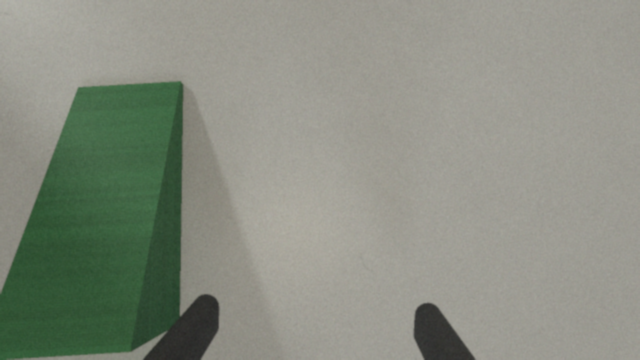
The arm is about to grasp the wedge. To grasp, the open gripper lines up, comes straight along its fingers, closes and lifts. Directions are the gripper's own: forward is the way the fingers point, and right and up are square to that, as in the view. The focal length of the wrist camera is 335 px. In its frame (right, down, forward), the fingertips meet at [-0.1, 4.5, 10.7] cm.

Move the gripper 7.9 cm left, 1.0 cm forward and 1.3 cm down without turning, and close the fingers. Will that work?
Yes.

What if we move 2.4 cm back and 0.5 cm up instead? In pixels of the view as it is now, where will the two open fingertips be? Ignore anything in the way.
[189, 342] and [440, 352]

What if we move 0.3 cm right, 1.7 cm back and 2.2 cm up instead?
[210, 266] and [445, 275]

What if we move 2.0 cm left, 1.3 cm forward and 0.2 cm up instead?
[175, 291] and [347, 297]
